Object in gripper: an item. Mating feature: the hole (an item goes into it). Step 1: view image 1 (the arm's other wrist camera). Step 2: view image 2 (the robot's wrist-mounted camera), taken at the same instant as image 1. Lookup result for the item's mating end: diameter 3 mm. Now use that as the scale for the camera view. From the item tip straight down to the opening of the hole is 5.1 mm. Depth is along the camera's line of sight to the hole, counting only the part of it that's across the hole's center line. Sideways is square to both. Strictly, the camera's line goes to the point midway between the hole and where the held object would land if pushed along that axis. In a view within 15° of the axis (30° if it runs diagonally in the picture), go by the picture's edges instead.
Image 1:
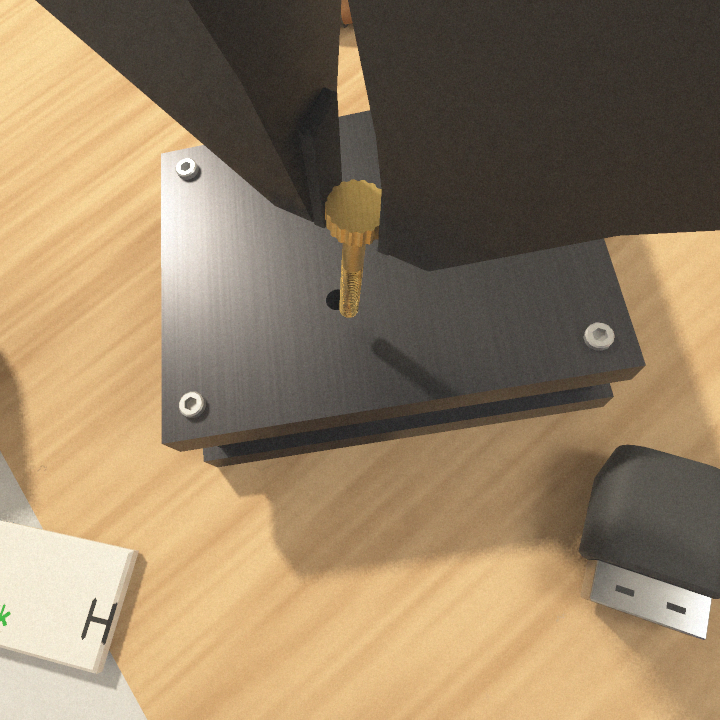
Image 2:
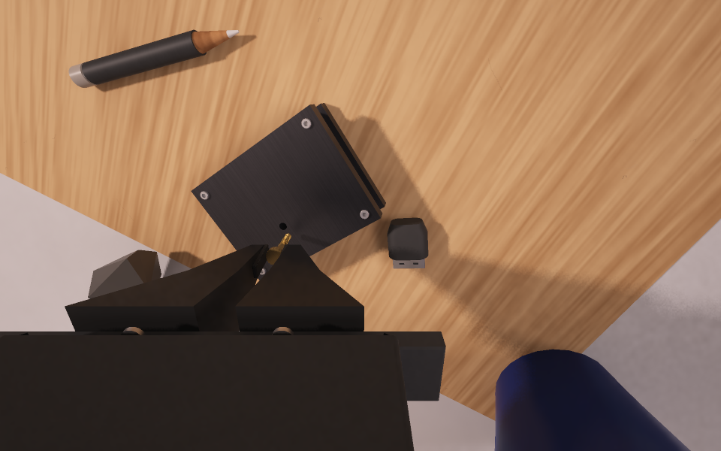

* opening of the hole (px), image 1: (337, 299)
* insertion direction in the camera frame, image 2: [0.17, -0.36, 0.92]
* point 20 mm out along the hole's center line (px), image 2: (265, 243)
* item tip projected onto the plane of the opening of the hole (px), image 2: (292, 232)
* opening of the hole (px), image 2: (283, 226)
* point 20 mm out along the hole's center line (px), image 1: (311, 234)
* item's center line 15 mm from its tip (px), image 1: (352, 260)
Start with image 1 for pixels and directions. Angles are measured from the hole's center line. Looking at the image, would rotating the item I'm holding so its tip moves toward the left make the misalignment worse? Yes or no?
Yes
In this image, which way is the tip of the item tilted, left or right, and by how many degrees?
Left, 11 degrees
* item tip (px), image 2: (288, 236)
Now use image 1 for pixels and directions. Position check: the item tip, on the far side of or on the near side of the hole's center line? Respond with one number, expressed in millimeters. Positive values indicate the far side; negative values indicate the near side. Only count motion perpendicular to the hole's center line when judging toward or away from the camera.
-5
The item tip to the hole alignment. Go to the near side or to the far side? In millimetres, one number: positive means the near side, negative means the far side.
-5
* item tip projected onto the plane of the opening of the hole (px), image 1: (353, 322)
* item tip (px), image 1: (348, 309)
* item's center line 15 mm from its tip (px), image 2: (281, 247)
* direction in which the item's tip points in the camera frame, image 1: [-0.05, 0.35, 0.94]
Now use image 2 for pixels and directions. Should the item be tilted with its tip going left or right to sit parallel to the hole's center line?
right
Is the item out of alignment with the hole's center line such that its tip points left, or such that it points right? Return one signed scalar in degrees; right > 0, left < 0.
-3
